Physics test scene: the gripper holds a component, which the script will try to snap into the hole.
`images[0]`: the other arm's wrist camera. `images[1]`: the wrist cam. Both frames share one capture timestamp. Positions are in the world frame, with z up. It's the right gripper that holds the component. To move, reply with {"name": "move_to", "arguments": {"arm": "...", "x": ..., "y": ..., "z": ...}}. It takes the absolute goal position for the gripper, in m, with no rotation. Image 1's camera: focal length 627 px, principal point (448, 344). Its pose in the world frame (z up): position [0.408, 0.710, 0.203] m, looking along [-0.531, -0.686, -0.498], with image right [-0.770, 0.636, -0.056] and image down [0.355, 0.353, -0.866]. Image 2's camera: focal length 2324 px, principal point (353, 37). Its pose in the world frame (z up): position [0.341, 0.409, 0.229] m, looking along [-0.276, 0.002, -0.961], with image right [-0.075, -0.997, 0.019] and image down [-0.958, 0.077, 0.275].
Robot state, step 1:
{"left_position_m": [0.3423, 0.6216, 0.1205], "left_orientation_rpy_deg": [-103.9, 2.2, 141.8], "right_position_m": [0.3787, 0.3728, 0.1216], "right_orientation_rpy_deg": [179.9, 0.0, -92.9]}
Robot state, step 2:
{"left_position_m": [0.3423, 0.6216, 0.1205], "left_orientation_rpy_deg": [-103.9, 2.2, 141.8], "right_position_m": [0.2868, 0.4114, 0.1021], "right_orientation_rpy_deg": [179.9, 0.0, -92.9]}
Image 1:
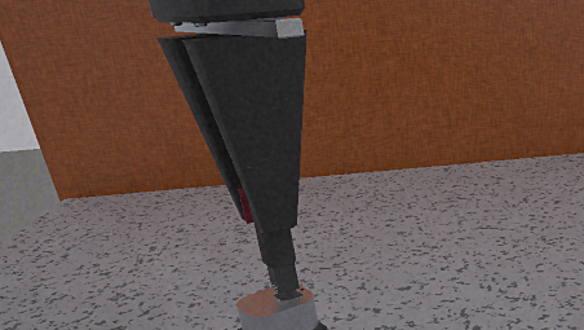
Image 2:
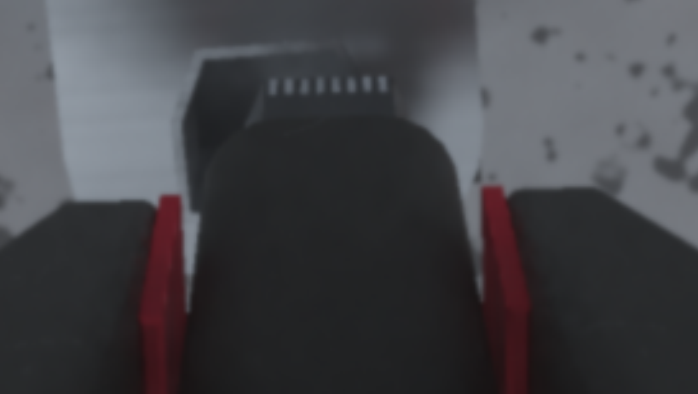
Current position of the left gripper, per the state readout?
[0.3423, 0.6216, 0.1205]
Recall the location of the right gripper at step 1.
[0.3787, 0.3728, 0.1216]
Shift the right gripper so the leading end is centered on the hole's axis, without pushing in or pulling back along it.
{"name": "move_to", "arguments": {"arm": "right", "x": 0.2877, "y": 0.4153, "z": 0.1021}}
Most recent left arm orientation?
[-103.9, 2.2, 141.8]
